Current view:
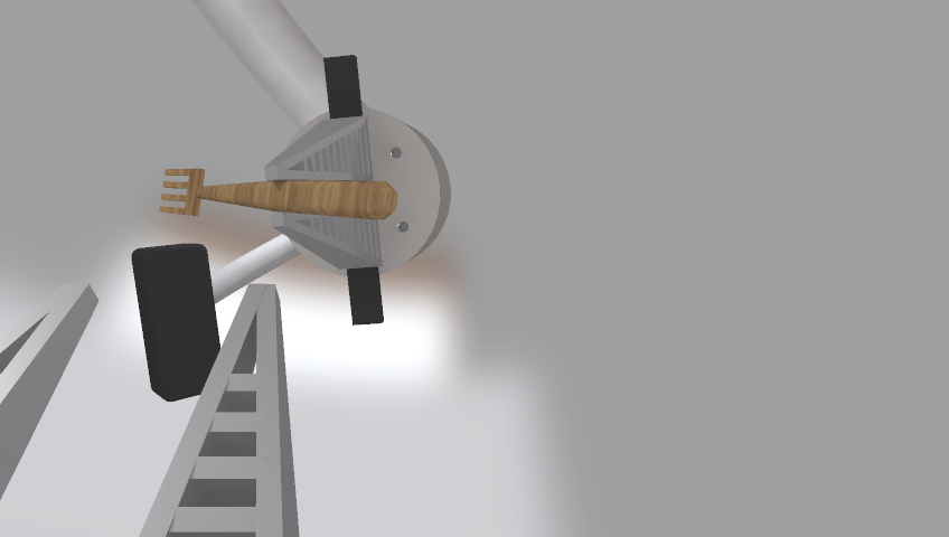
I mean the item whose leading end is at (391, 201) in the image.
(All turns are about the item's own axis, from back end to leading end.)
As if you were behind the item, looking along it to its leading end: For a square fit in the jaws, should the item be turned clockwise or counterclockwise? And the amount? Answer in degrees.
Clockwise, 13.8°
